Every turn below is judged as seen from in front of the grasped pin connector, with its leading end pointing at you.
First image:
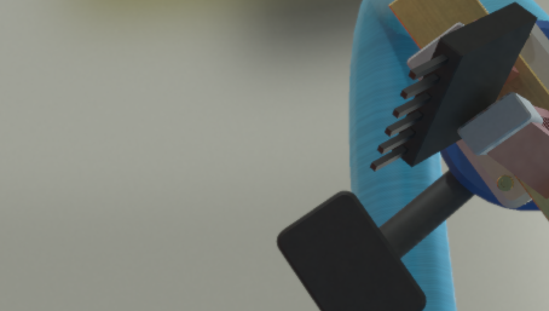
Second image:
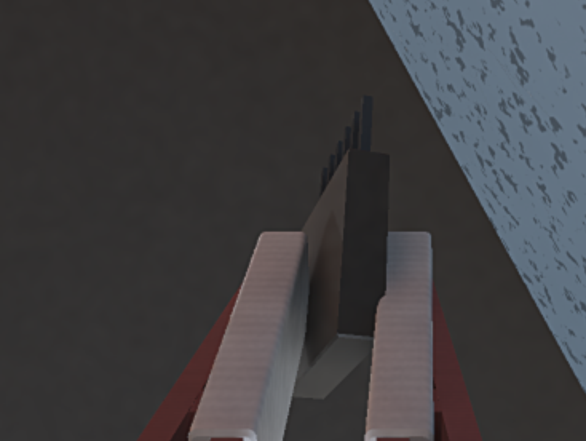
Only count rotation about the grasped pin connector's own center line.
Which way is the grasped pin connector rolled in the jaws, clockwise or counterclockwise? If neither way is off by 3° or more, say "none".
counterclockwise
